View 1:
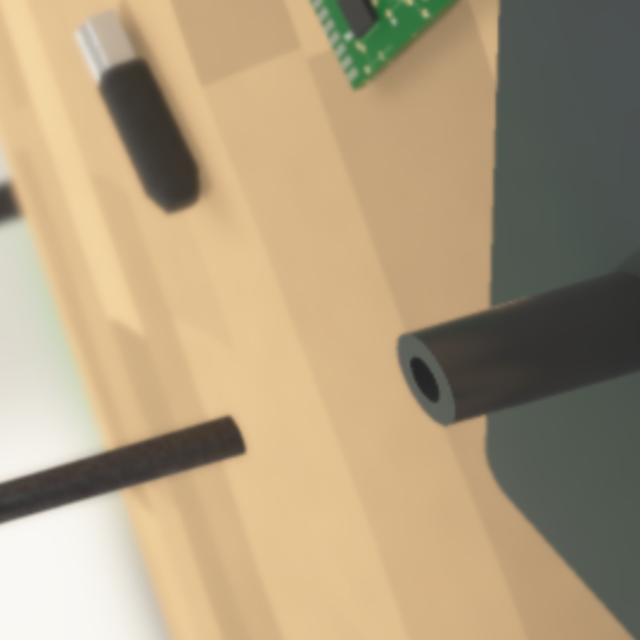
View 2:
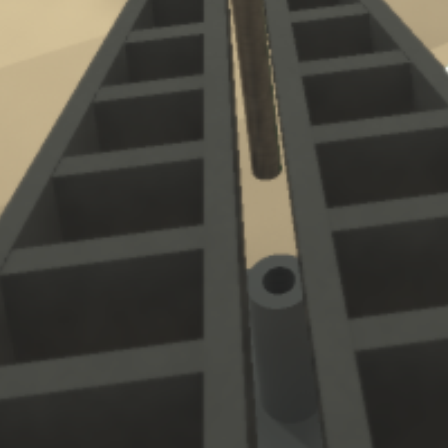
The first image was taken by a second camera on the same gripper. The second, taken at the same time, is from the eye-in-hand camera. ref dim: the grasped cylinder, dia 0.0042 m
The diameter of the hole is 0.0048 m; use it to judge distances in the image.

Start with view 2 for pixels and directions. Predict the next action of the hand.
It's lined up and straight, so push it straight in.
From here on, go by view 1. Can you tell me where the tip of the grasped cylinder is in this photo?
[236, 434]
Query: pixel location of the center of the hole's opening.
[424, 379]
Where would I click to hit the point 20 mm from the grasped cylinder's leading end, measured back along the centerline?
[43, 490]
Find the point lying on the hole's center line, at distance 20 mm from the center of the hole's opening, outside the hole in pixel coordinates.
[223, 437]
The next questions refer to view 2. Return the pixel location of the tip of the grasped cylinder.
[266, 169]
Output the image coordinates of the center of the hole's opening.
[279, 280]
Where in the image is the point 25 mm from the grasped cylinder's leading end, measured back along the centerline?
[247, 5]
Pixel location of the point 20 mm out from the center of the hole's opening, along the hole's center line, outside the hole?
[265, 160]
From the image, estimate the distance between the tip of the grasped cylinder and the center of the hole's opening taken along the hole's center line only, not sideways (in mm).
19 mm
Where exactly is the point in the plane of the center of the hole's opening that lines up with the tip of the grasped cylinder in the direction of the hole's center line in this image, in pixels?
[279, 281]
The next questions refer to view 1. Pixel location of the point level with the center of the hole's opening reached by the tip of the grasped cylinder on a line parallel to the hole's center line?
[425, 379]
